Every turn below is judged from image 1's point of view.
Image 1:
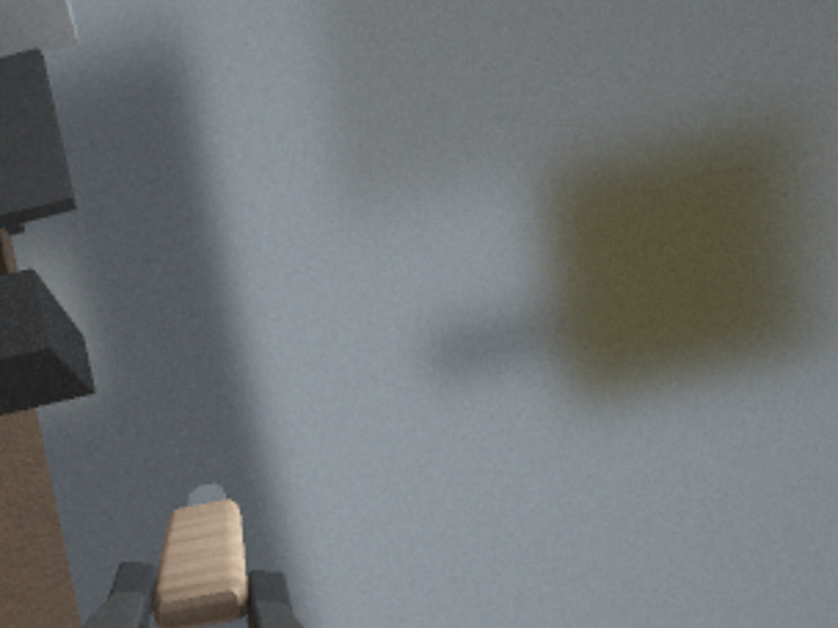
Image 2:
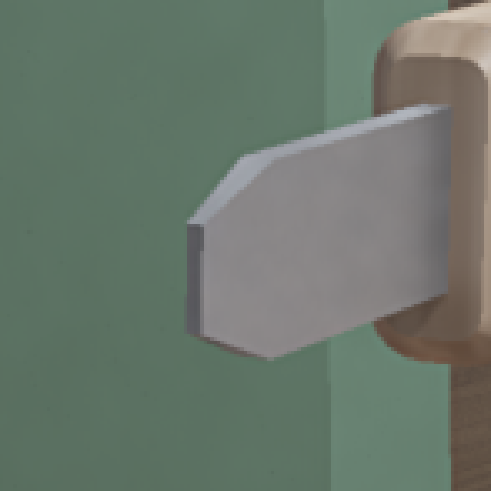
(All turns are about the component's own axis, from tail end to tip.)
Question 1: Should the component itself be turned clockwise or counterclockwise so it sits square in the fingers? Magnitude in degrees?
clockwise, 16 degrees
